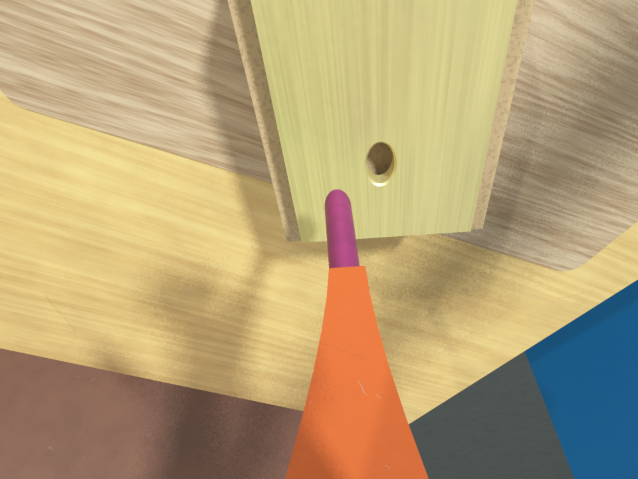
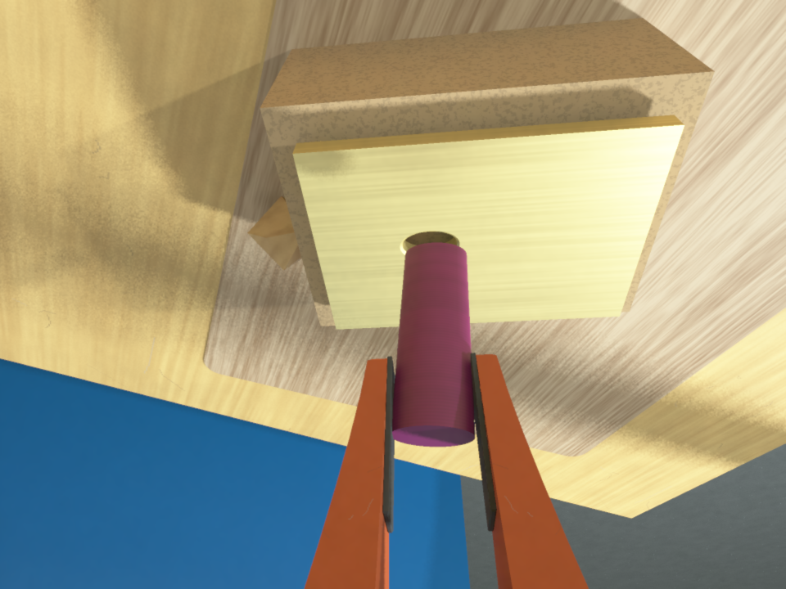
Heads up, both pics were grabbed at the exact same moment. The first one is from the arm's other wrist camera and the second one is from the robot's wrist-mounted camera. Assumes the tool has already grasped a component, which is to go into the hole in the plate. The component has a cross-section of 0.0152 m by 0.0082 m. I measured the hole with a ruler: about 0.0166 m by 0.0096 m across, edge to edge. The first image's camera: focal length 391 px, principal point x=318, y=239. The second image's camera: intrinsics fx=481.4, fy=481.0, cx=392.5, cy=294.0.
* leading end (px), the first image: x=338, y=208
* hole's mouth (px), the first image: x=380, y=165
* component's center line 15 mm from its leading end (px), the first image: x=341, y=244
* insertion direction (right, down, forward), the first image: [0.03, -0.69, 0.72]
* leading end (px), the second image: x=435, y=255
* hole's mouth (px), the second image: x=429, y=245
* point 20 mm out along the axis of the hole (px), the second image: x=432, y=290
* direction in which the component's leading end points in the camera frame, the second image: [0.07, -0.73, 0.68]
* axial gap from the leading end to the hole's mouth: 23.0 mm
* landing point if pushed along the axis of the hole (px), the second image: x=431, y=203
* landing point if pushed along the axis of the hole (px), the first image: x=337, y=166
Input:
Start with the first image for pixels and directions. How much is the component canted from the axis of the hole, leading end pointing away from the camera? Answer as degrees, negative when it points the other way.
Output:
-4
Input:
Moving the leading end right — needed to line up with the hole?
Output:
yes
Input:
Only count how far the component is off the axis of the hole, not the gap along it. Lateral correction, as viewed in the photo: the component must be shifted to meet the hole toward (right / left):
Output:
Right
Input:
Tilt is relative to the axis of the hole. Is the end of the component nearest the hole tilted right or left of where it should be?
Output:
left
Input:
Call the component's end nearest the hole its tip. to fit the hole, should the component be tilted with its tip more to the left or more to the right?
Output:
right
